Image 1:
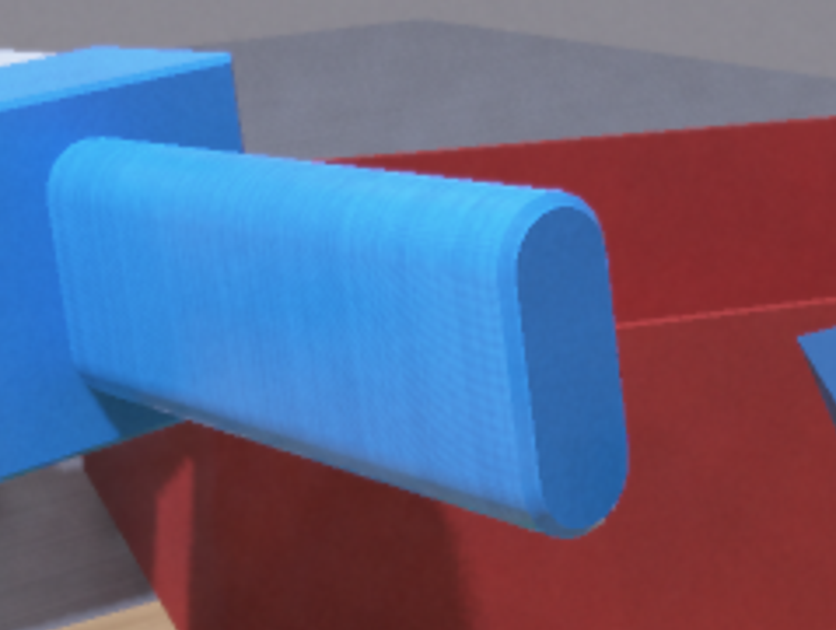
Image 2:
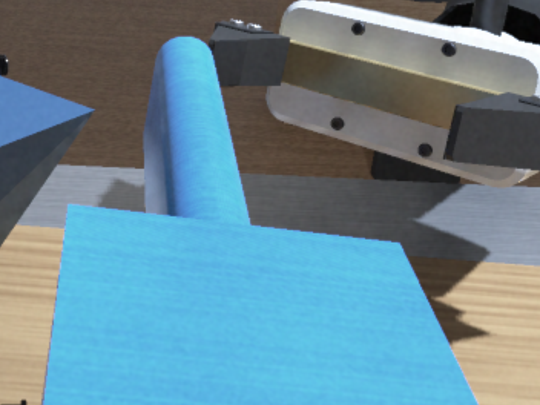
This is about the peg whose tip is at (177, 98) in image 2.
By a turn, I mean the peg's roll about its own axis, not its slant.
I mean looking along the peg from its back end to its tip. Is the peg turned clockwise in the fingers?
Yes
